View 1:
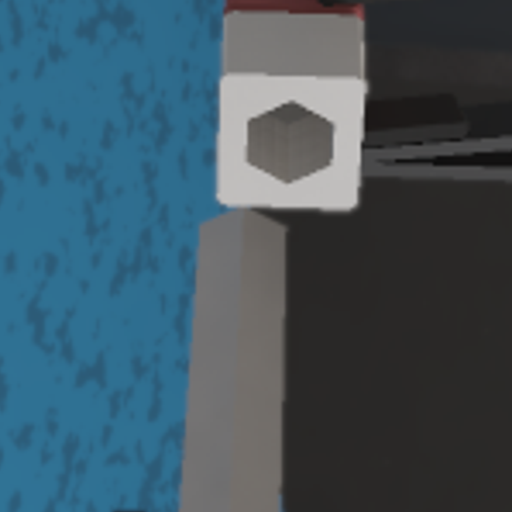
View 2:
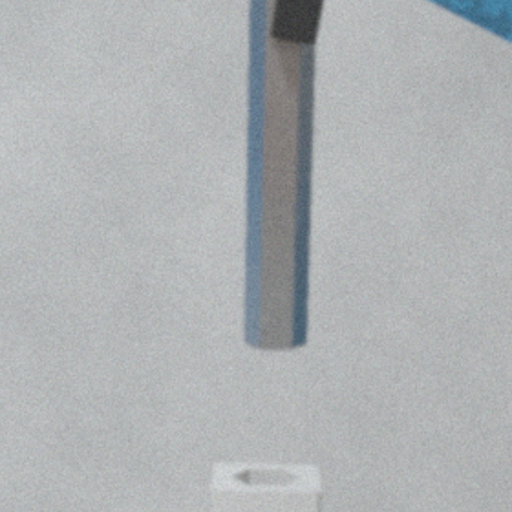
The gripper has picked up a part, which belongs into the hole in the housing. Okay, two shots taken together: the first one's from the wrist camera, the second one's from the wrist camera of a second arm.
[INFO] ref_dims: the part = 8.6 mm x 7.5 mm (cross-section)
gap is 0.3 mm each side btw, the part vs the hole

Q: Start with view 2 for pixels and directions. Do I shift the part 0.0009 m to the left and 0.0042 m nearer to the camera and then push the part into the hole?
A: Yes. It's already straight, so go ahead.
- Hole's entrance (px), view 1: (290, 143)
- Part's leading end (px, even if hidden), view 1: (242, 242)
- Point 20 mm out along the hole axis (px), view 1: (289, 271)
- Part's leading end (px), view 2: (275, 346)
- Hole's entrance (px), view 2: (266, 477)
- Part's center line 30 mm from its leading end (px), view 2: (280, 118)
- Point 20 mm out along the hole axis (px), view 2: (269, 331)
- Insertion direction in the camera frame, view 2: [-0.02, 0.97, 0.25]
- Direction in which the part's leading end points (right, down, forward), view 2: [-0.02, 0.97, 0.24]
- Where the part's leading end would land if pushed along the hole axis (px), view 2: (272, 468)
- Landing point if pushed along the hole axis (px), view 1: (246, 133)
